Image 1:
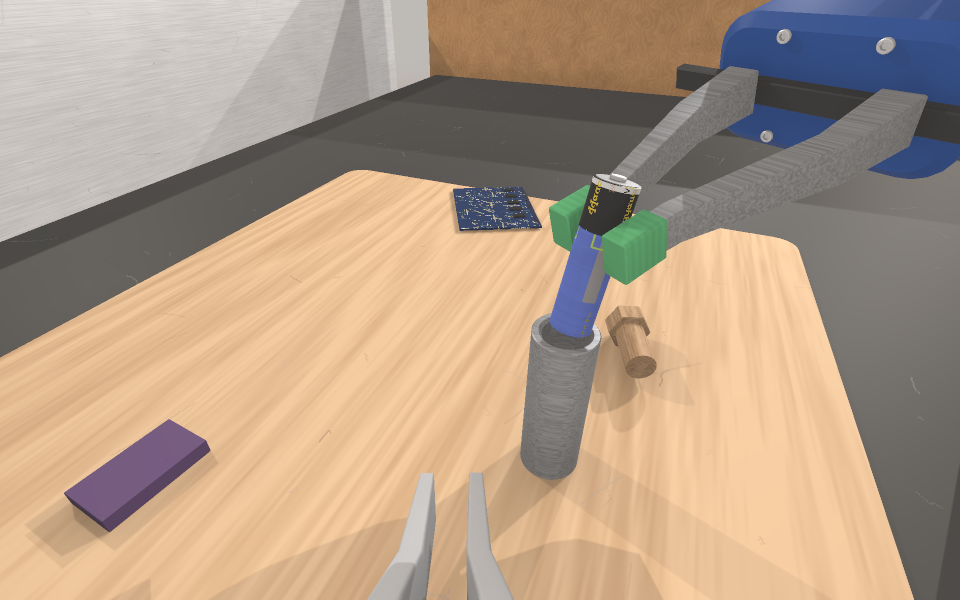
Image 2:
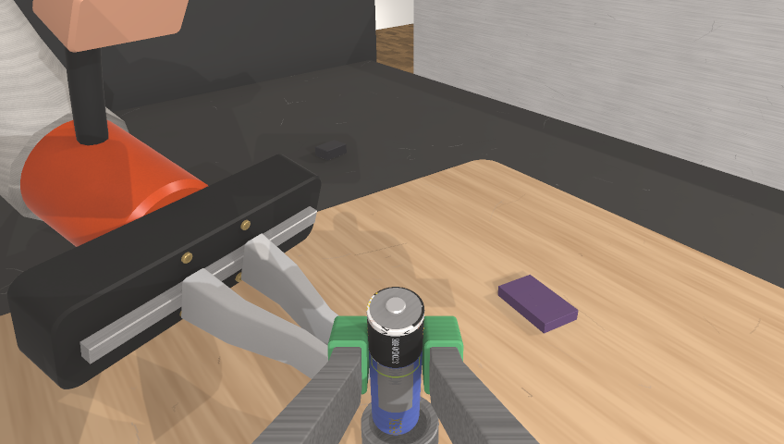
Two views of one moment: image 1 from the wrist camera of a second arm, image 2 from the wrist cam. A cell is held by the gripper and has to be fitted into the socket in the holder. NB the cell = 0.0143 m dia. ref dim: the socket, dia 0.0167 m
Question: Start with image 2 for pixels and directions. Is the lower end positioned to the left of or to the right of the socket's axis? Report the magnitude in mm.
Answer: left, 1.2 mm
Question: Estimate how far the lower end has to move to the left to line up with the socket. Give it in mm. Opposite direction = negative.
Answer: -1.2
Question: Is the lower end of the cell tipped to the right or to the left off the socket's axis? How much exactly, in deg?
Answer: left, 1°
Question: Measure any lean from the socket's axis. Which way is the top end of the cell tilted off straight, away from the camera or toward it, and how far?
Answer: Toward the camera, 13 degrees
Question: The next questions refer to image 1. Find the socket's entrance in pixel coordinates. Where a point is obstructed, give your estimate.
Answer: (566, 331)
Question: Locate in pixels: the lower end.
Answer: (569, 326)
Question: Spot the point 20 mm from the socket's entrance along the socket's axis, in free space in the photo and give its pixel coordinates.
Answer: (573, 281)
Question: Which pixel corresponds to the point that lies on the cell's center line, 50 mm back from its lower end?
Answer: (617, 180)
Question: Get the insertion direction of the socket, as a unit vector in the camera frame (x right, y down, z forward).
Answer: [-0.02, 0.83, 0.56]
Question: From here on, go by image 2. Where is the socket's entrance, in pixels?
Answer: (399, 419)
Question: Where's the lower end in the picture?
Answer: (395, 413)
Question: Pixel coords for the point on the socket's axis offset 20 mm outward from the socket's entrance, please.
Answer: (398, 370)
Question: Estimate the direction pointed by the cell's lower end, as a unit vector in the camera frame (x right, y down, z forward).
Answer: [0.00, 0.74, 0.67]
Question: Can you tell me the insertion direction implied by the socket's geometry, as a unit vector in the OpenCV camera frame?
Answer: [0.02, 0.88, 0.48]
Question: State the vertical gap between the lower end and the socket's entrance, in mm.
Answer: 2.8 mm
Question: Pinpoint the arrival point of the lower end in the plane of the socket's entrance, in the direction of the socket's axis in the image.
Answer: (395, 420)
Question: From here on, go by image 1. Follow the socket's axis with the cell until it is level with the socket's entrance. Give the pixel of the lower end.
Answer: (568, 333)
